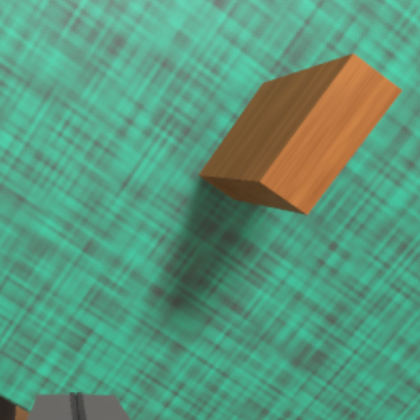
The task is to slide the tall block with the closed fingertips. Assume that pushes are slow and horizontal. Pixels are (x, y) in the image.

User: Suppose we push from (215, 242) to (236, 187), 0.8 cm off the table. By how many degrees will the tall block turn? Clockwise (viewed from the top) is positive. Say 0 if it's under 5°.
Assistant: 0
